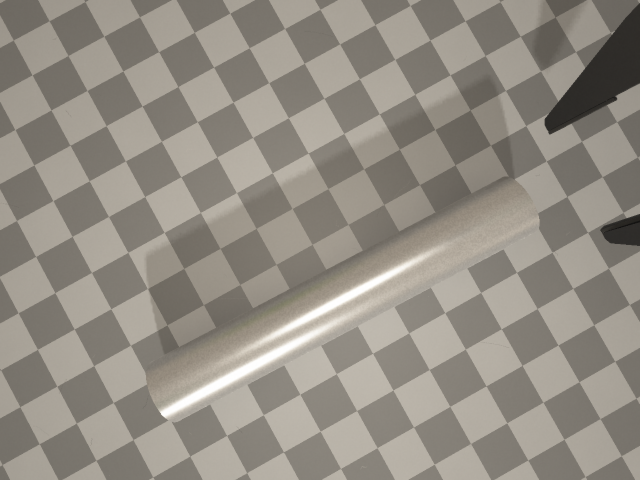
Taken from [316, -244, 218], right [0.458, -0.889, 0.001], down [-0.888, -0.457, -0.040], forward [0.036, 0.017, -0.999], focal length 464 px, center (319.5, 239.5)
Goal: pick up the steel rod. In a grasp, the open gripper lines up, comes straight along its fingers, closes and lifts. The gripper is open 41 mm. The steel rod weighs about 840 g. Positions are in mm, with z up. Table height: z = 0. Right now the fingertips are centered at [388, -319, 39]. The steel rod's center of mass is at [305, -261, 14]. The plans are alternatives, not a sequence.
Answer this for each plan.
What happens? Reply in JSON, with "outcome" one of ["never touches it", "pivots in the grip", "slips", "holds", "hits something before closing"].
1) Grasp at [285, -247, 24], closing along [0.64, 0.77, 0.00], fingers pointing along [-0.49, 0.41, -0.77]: {"outcome": "slips"}
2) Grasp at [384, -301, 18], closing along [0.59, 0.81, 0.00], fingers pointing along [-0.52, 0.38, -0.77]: {"outcome": "hits something before closing"}
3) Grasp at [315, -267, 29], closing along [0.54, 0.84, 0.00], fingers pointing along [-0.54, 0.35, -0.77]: {"outcome": "slips"}
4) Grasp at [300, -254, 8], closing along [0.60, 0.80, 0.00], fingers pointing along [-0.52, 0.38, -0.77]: {"outcome": "holds"}
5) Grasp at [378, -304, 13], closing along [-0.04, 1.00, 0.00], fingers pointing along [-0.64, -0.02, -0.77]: {"outcome": "slips"}
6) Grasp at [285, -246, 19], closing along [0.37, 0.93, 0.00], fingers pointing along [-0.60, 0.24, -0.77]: {"outcome": "slips"}
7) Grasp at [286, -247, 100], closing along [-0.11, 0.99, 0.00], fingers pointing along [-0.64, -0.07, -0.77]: {"outcome": "never touches it"}
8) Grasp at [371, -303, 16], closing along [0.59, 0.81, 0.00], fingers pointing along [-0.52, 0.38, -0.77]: {"outcome": "pivots in the grip"}
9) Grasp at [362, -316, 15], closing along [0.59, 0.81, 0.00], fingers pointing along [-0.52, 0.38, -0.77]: {"outcome": "hits something before closing"}
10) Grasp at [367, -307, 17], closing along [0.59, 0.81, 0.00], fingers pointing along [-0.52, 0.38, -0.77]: {"outcome": "pivots in the grip"}
